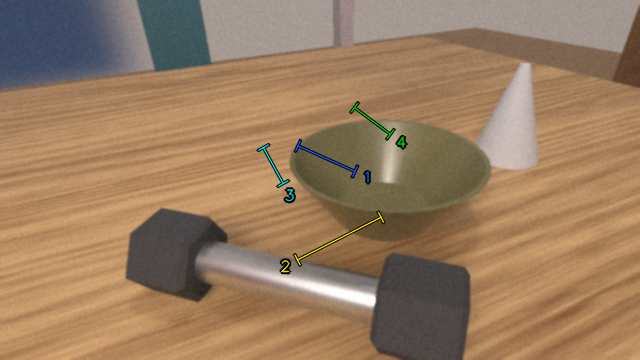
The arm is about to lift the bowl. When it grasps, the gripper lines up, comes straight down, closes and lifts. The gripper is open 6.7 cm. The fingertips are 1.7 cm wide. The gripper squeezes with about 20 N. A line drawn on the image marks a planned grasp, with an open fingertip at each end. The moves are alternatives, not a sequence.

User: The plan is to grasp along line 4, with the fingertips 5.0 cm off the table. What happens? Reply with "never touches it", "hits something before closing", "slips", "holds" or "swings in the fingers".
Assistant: never touches it

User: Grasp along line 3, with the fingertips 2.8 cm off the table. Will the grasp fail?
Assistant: Yes.
